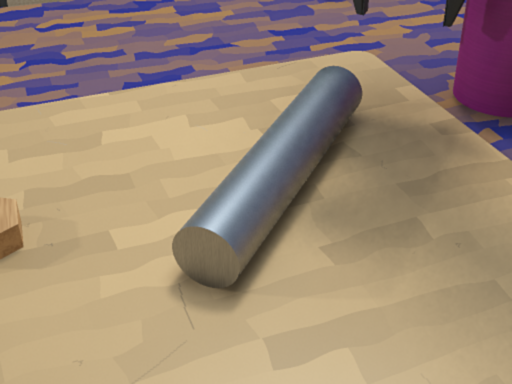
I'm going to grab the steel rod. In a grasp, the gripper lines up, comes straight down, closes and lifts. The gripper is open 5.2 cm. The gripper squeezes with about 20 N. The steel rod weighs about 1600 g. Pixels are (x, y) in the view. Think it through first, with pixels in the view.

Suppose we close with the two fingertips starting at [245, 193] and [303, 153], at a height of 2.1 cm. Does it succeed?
Way in: a finger hits the steel rod at [249, 172].
Answer: No.
